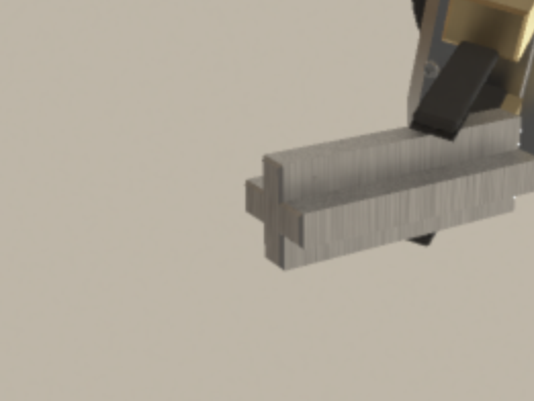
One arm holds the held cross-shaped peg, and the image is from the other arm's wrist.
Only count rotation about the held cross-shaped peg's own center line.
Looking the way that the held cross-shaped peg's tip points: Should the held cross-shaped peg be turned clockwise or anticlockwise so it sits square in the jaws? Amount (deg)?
anticlockwise, 14 deg
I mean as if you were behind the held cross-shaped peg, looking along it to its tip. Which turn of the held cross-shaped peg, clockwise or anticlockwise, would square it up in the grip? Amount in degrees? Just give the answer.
anticlockwise, 14 deg
